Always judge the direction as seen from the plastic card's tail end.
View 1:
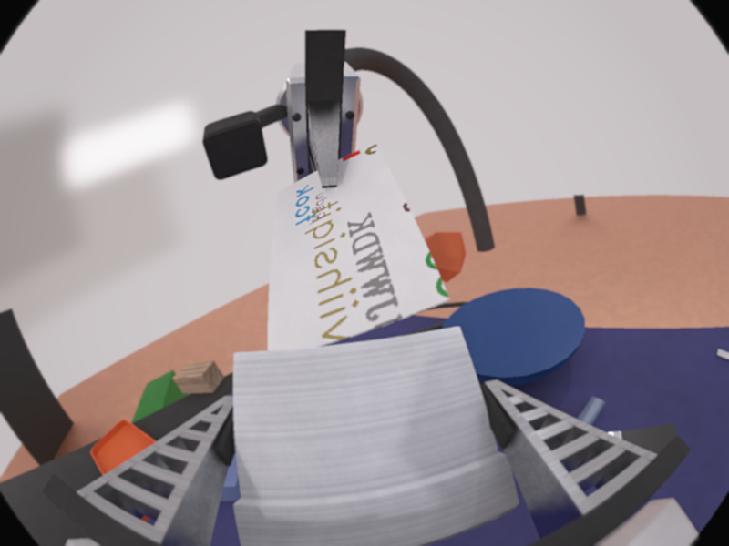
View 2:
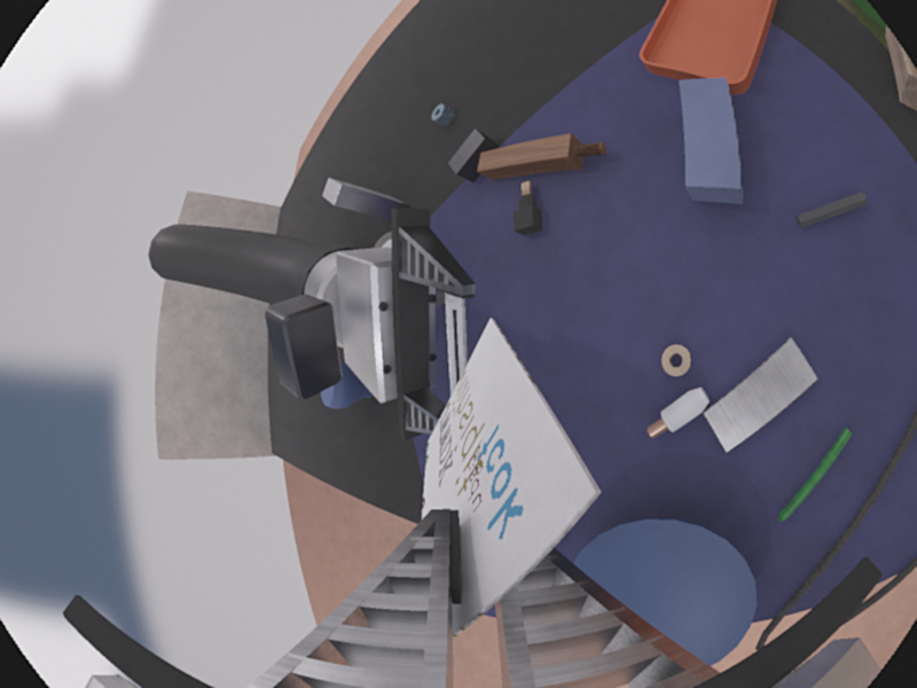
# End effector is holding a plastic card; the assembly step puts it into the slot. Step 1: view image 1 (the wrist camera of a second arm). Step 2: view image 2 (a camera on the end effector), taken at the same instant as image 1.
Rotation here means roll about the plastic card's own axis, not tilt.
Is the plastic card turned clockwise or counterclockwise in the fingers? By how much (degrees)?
clockwise, 28 degrees

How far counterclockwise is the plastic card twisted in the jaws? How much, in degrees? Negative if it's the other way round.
-28
